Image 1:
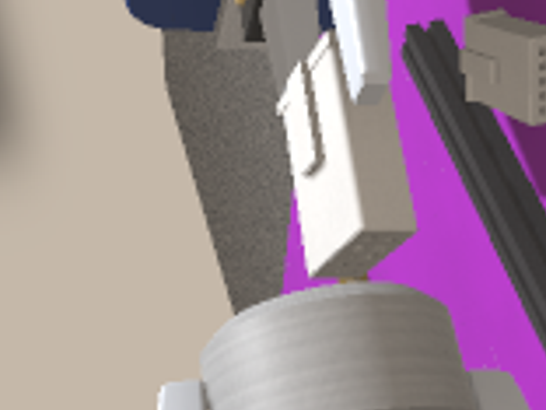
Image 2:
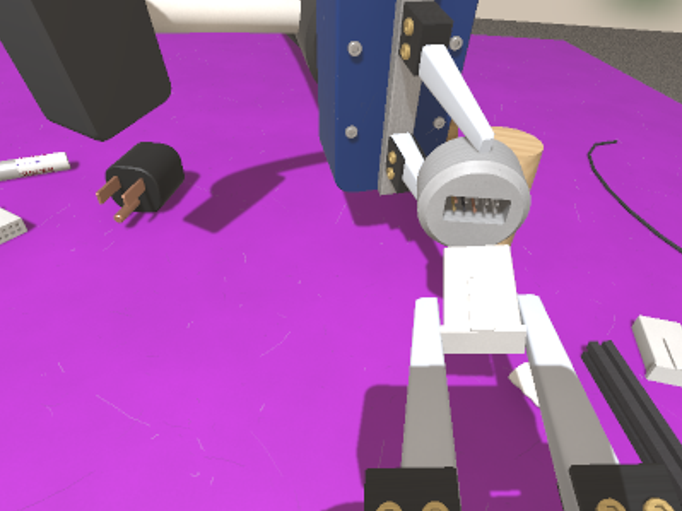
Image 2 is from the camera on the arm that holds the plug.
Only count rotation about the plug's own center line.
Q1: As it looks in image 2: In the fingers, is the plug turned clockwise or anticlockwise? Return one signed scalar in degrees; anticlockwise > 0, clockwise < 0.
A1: +7
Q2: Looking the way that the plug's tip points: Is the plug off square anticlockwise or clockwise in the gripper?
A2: anticlockwise
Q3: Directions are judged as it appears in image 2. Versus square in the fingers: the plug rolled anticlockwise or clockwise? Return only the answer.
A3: anticlockwise
